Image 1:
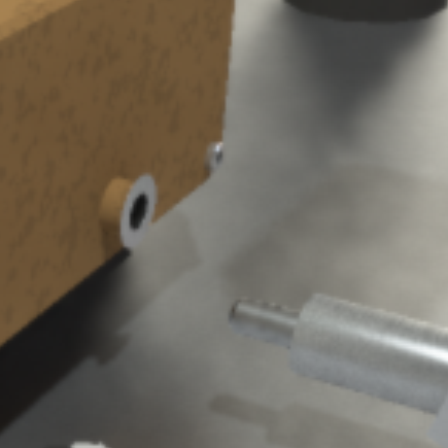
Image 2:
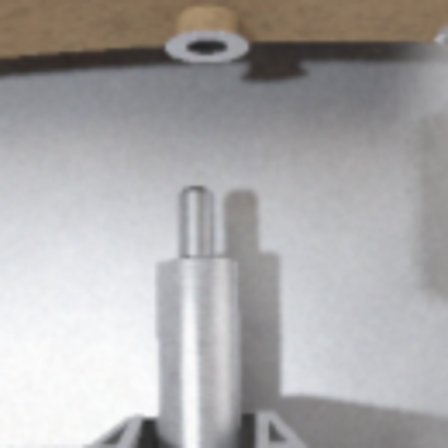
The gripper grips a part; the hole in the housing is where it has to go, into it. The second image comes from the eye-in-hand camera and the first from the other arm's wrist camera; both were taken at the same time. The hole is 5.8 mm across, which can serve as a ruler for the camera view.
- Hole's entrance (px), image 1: [138, 211]
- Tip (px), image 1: [234, 313]
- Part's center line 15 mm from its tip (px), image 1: [332, 341]
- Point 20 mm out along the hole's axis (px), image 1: [263, 243]
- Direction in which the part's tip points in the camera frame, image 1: [-0.82, -0.28, 0.50]
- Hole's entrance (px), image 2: [207, 47]
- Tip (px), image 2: [195, 189]
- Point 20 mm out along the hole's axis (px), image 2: [208, 185]
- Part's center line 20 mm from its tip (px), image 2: [197, 326]
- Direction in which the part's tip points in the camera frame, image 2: [-0.02, -1.00, 0.02]
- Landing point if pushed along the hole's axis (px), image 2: [195, 75]
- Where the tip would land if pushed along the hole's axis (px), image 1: [126, 283]

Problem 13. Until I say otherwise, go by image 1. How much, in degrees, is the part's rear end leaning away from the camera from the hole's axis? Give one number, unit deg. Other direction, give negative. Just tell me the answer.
0

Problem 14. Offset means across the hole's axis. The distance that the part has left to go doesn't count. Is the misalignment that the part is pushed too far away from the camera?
Yes

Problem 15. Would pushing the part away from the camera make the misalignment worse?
Yes

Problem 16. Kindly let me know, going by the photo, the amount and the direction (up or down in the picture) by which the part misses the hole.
Down, 10.8 mm

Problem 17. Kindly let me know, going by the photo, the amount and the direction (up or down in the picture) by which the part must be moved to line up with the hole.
Up, 10.8 mm

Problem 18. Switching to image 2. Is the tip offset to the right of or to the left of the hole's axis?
Left

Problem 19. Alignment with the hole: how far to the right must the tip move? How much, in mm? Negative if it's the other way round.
1.7
